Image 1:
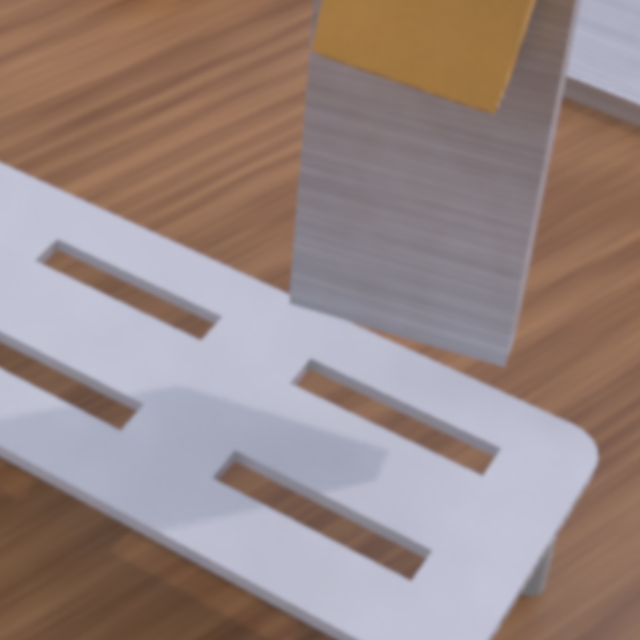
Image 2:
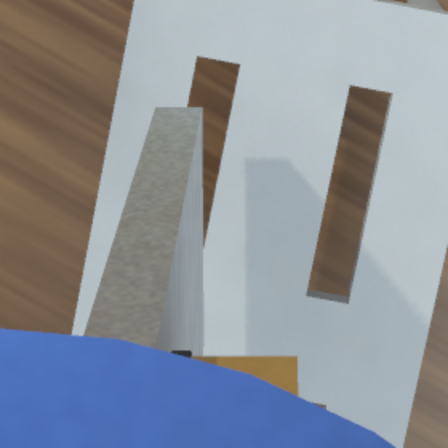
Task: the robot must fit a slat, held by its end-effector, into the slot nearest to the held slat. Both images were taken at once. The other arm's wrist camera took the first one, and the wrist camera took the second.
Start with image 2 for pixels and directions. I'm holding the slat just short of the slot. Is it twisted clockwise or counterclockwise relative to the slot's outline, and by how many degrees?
Counterclockwise, 11.2 degrees.
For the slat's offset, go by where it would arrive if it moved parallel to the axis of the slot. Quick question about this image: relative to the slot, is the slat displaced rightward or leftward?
It's displaced leftward.
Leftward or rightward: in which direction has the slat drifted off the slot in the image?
Leftward
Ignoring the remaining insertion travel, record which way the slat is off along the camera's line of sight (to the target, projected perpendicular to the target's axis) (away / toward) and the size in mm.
Away, 1.3 mm
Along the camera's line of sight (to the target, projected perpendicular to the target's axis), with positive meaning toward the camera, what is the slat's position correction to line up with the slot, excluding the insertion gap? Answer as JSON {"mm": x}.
{"mm": 1.3}
